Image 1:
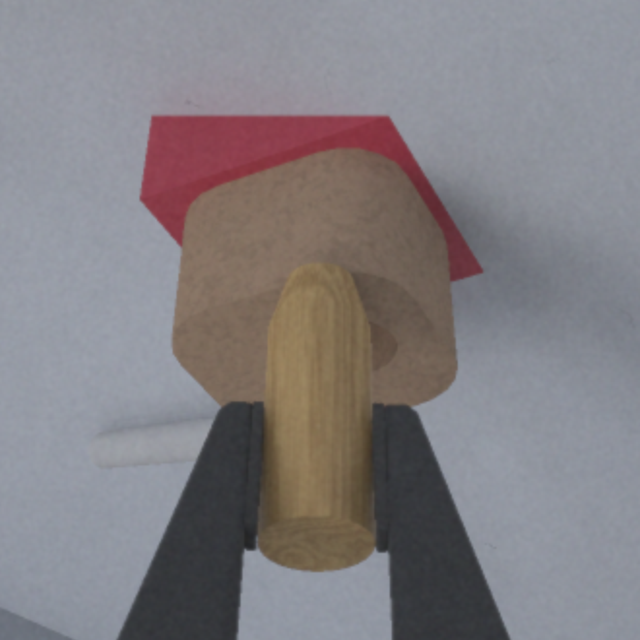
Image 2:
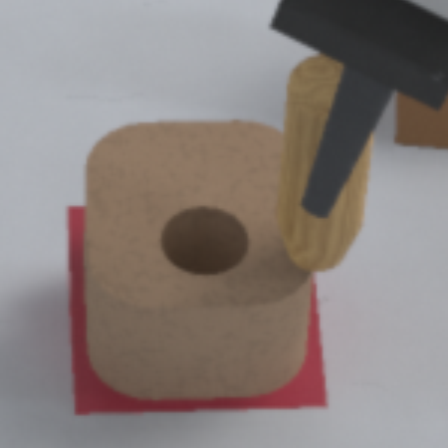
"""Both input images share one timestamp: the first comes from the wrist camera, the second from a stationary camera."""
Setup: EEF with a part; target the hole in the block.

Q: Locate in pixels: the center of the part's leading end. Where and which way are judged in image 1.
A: x=320, y=283
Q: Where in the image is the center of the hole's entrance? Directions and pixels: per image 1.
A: x=350, y=347
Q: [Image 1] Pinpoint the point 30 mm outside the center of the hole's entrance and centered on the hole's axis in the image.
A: x=353, y=533
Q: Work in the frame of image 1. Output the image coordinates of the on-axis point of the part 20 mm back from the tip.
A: x=318, y=406
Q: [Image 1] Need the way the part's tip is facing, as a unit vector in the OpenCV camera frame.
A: [0.01, -0.70, 0.71]
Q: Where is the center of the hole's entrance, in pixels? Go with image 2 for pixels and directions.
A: x=204, y=240
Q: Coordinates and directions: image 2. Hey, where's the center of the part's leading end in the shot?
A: x=316, y=248
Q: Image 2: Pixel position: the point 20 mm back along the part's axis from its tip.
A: x=324, y=168
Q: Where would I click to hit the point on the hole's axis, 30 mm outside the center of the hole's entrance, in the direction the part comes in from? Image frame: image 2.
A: x=210, y=118
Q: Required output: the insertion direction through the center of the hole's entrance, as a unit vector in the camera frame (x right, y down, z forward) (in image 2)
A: [-0.05, 0.63, 0.78]
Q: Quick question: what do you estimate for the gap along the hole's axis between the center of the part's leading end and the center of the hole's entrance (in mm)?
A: 1.6
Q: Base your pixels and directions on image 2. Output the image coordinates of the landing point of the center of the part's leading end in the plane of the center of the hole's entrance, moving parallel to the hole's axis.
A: x=315, y=255
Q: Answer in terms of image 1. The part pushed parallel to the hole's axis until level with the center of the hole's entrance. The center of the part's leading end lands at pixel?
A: x=320, y=275
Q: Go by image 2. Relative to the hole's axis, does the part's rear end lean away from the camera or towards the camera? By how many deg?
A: 0 degrees
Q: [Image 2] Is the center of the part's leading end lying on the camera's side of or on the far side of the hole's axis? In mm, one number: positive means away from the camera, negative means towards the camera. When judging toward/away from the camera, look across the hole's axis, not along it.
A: -1.3
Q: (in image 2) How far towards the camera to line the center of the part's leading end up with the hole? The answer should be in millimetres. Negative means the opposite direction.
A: -1.3
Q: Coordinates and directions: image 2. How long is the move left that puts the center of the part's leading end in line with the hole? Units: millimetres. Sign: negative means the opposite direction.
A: +18.0
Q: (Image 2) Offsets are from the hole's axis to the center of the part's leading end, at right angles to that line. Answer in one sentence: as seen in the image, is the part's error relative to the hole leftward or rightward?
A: Its error is rightward.
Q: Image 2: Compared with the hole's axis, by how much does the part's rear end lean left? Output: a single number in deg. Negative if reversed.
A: 0
